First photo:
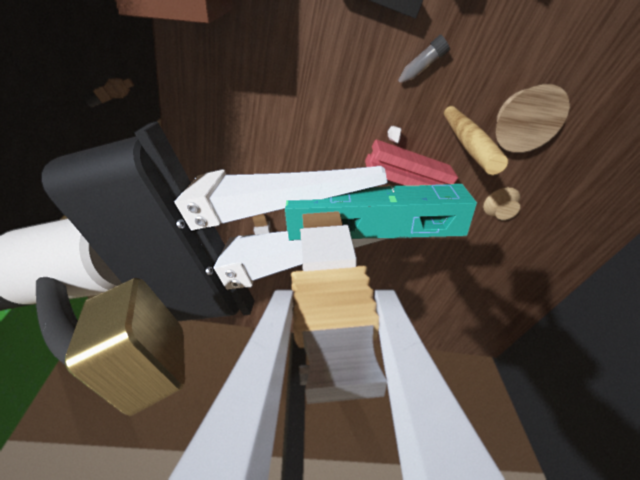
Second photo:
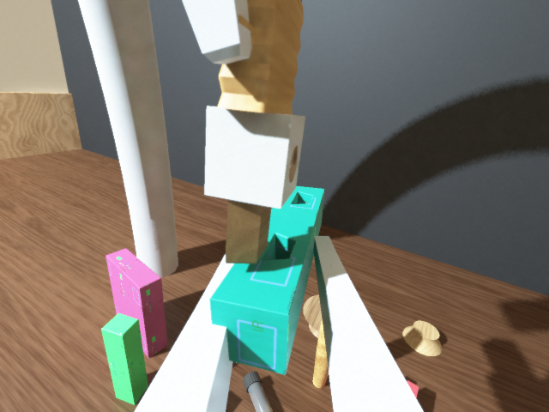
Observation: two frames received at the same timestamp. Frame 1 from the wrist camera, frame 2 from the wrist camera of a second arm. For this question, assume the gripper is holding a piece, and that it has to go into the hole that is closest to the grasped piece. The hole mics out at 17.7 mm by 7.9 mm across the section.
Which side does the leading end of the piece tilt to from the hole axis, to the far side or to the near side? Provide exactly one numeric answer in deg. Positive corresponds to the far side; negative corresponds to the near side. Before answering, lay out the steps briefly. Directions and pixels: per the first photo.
If it were straight, the piece would be seen about 33° from end-on
It's seen about 37° from end-on
Its tail end leans 37 - 33 = 4° to the far side, so its leading end points to the near side
=> -4

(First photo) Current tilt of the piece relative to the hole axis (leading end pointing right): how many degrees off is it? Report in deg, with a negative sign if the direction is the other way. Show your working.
Leading end at (320, 218)
50 mm back along its center line: (332, 302)
If it were straight, that would be at (322, 296)
The difference has a component of 10.1 px right
At about 2.8 px/mm, that's 10.1 / 2.8 = 3.6 mm
Its tail end leans asin(3.6 / 50) = 4° that way, so its leading end points left
=> -4

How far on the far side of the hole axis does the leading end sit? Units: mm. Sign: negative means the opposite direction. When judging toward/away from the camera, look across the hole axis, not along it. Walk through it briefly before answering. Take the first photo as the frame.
The first photo: leading end at (320, 218), hole at (343, 225)
The second photo: leading end at (249, 252), hole at (280, 247)
Let g be the gap along the axis, d the offset away from the first photo's camera, and s the offset to the right in the first photo
s ≈ -10.5 mm
In the first photo it looks -4.5 mm out along the axis: 0.57 g + 0.82 d + 0.05 s = -4.5
In the second photo it looks -1.8 mm out along the axis: 0.86 g - 0.09 d + 0.51 s = -1.8
Solving: g = 3.4 mm, d = -7.2 mm
=> -7.2

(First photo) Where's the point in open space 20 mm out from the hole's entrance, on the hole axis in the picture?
(345, 250)

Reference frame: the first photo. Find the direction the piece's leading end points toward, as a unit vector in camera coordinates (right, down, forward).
[-0.08, -0.65, 0.76]

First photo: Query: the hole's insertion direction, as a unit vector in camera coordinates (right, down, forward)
[-0.01, -0.60, 0.80]

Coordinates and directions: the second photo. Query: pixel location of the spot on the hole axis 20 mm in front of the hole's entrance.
(282, 188)

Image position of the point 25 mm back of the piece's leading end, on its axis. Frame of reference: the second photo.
(256, 166)

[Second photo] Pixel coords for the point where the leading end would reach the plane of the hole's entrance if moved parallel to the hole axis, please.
(249, 262)

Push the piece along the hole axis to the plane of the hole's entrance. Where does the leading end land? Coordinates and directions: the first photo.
(320, 215)

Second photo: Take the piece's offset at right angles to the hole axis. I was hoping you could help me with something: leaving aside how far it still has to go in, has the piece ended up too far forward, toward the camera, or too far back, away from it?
forward

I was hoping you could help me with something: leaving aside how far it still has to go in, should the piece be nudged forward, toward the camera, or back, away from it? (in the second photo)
back

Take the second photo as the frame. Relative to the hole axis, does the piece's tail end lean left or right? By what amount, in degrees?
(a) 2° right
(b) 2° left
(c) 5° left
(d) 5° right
d

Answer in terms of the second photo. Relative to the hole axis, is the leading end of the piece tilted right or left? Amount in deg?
left, 5°
